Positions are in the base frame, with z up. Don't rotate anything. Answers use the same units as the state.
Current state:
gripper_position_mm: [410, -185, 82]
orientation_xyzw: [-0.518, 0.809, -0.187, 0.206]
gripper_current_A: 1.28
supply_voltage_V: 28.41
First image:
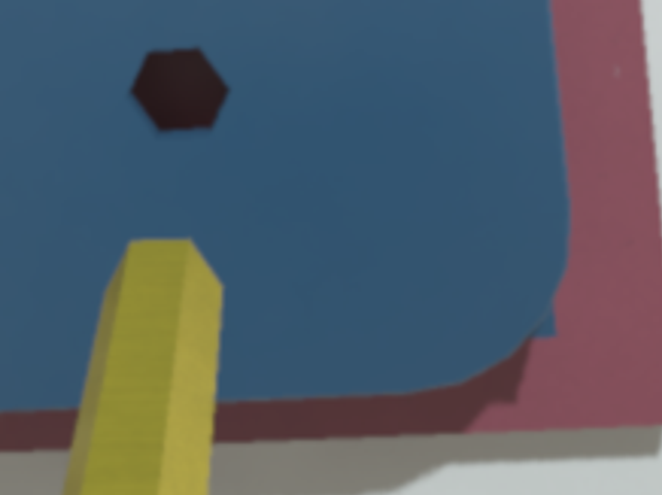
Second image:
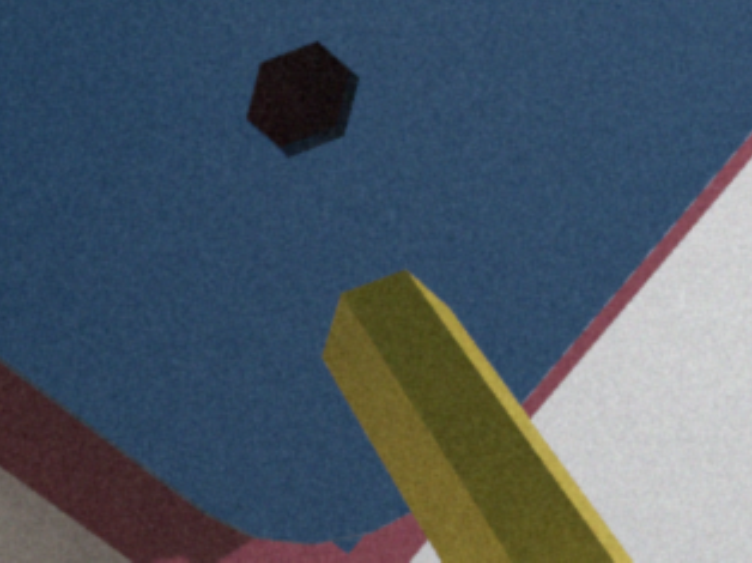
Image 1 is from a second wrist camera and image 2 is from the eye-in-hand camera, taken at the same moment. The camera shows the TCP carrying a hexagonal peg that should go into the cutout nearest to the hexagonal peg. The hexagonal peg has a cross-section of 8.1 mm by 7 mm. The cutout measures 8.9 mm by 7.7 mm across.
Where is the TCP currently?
[410, -185, 82]
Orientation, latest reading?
[-0.518, 0.809, -0.187, 0.206]
